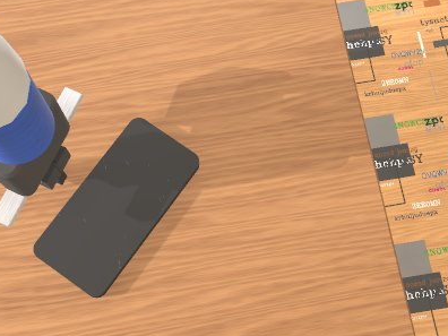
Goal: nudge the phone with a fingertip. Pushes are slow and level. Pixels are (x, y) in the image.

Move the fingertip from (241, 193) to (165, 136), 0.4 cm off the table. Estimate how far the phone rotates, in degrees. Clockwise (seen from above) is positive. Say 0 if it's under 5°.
-26
